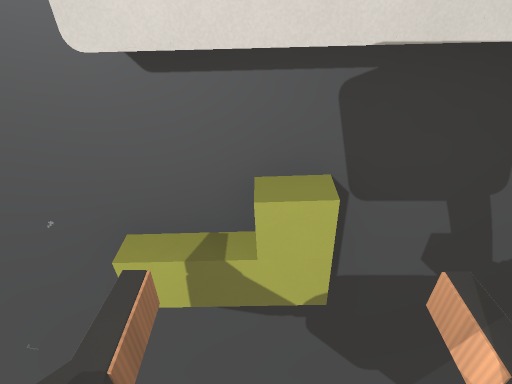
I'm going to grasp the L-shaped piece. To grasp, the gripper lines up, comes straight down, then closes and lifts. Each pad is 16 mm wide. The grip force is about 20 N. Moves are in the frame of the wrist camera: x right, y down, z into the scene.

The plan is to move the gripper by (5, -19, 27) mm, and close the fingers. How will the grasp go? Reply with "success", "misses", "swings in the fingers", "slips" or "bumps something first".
success

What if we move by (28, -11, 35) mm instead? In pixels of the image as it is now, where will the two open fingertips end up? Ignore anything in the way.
(249, 237) and (453, 237)

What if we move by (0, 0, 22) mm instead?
(174, 269) and (399, 270)
